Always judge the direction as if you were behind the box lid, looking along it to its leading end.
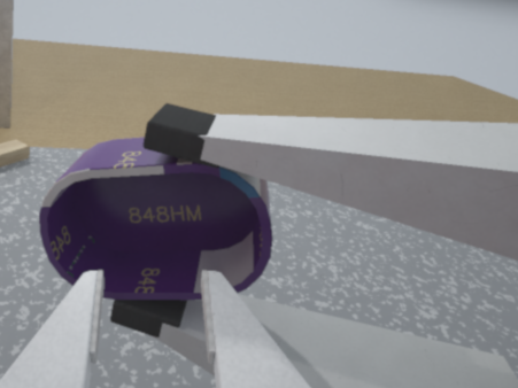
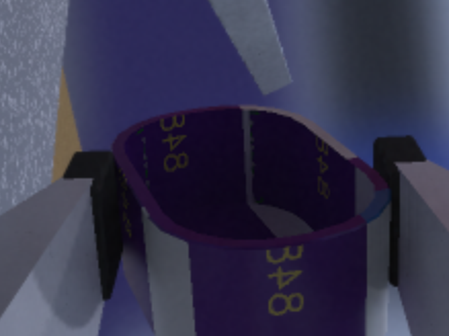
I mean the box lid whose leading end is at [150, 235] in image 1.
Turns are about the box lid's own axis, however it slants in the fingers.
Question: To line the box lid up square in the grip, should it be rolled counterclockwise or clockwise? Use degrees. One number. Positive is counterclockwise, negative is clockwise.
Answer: 19
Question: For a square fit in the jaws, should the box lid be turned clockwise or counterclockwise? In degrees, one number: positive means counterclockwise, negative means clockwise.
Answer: 19
